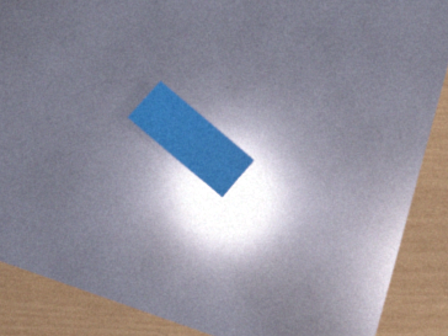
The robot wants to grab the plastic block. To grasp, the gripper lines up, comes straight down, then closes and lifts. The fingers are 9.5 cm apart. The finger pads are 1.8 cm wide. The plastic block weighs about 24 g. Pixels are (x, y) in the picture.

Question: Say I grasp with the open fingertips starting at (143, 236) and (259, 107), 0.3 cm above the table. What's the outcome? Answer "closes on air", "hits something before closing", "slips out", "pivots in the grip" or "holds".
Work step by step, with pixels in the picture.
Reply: Way in: clear.
The fingers overlap it by 1.2 cm from their tips.
Width at the pads: 2.7 cm
Once gripped, the pads press on it head-on.
Weight: about 24 g
Center of mass: (191, 140), 1.5 cm horizontally from the middle of where it's gripped
The pads can hold that.
Answer: holds
